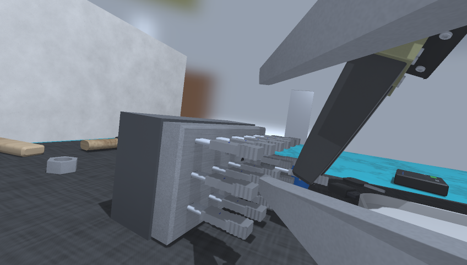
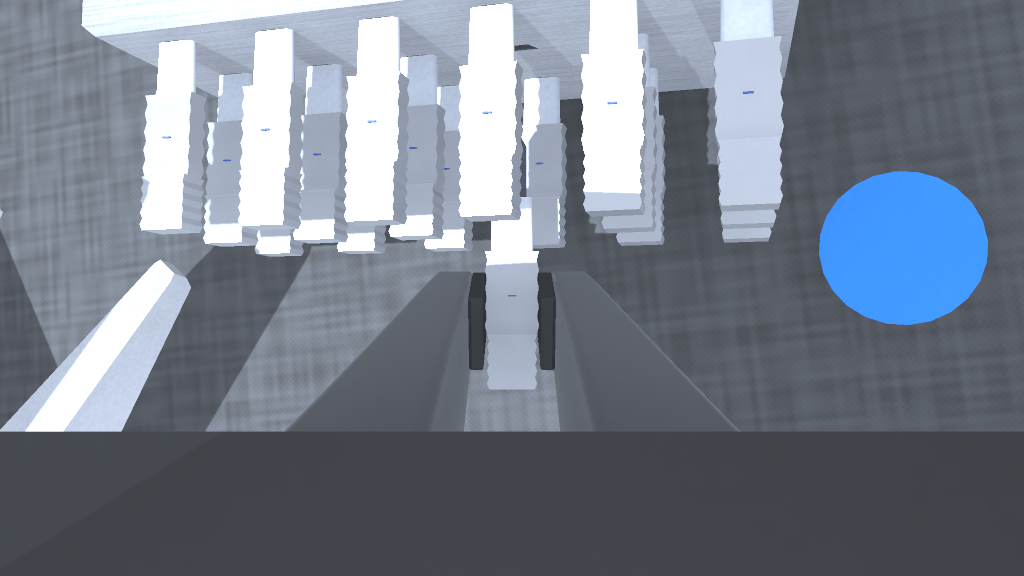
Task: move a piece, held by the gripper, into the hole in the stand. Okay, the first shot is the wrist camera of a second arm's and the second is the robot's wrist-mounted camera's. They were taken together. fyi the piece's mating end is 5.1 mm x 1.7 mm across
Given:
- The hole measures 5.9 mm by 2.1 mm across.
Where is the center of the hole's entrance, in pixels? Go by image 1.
(242, 159)

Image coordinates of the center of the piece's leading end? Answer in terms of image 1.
(260, 164)

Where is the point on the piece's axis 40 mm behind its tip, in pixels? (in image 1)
(319, 179)

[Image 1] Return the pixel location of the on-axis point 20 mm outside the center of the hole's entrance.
(267, 165)

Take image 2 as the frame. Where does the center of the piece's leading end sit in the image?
(511, 134)

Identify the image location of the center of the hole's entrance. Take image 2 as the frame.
(519, 47)

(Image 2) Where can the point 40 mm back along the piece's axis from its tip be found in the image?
(511, 358)

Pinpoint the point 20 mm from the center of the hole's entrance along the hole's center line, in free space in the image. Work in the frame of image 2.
(519, 157)

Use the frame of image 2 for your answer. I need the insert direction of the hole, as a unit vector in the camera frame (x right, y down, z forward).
[0.00, -1.00, 0.08]

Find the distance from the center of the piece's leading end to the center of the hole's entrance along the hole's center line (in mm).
15.7 mm

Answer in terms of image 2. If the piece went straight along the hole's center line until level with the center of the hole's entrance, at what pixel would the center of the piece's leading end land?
(512, 49)

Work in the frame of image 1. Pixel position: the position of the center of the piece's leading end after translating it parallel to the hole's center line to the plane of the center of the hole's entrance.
(241, 159)

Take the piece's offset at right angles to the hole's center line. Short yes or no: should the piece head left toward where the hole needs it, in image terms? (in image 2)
No

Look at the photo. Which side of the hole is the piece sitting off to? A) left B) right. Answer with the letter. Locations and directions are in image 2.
A

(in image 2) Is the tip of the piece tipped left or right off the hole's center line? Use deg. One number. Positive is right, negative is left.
0

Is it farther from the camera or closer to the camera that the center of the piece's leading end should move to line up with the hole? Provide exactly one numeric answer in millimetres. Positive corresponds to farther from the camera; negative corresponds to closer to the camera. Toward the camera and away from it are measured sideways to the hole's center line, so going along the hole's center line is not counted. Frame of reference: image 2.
-0.6

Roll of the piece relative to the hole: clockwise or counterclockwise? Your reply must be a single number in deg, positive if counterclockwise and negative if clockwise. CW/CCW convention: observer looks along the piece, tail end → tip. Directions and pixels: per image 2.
-15

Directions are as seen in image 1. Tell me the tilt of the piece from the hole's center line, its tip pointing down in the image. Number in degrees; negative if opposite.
-1

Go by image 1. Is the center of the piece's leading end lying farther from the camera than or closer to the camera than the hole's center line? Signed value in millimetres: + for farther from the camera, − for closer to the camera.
-1.3

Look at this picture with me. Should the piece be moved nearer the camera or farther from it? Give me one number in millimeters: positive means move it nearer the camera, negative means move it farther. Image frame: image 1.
-1.3 mm
